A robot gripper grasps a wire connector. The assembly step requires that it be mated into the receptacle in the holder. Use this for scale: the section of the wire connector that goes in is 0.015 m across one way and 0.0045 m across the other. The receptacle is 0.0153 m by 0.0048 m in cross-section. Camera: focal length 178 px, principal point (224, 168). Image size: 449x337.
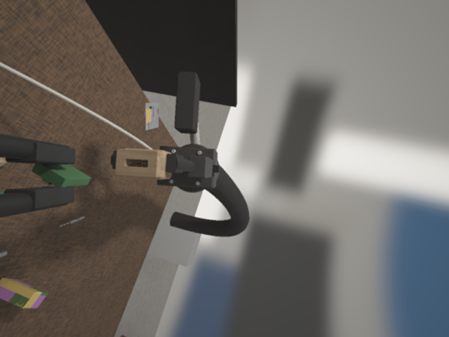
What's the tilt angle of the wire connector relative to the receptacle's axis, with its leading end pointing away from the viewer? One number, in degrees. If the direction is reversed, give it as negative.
-3

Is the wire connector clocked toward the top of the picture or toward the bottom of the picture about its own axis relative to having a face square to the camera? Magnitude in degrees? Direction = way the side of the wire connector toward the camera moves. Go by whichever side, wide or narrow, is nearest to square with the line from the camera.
29° down

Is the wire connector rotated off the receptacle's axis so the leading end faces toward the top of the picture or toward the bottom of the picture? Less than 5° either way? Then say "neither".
neither

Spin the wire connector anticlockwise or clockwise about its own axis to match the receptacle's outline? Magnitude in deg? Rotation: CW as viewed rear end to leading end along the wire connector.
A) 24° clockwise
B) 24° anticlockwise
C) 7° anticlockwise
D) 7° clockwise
B

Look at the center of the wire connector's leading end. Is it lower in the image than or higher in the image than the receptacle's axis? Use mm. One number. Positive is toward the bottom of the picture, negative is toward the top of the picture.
8.0

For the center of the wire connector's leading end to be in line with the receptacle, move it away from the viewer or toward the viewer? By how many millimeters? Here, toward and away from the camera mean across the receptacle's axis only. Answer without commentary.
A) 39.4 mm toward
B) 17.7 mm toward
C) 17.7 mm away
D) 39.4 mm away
B

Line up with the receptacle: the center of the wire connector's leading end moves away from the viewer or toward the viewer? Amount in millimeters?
17.7 mm toward

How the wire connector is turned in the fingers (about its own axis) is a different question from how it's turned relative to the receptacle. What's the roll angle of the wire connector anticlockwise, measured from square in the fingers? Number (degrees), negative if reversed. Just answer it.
-28

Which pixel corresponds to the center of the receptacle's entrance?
(136, 163)

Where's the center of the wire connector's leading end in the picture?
(77, 174)

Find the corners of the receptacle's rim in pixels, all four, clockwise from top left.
(125, 158), (148, 160), (147, 167), (124, 166)

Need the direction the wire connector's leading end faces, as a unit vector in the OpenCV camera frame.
[0.11, 0.02, 0.99]

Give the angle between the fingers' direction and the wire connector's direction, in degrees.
5

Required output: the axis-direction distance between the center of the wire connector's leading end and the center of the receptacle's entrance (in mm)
22.7

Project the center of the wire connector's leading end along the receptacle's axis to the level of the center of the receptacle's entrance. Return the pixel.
(108, 174)

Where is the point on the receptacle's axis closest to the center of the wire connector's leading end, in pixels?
(111, 160)

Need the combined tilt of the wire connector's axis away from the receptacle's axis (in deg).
3
